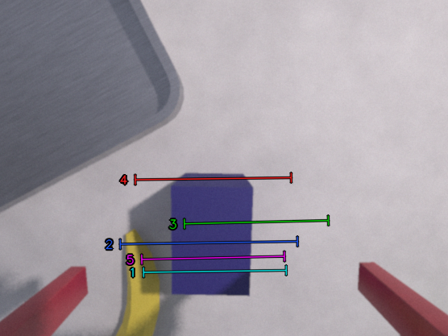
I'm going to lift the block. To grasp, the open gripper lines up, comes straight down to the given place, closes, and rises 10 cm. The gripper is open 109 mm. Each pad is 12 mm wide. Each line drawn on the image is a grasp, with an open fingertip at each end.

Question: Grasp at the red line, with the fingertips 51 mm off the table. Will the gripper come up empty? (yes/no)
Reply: no
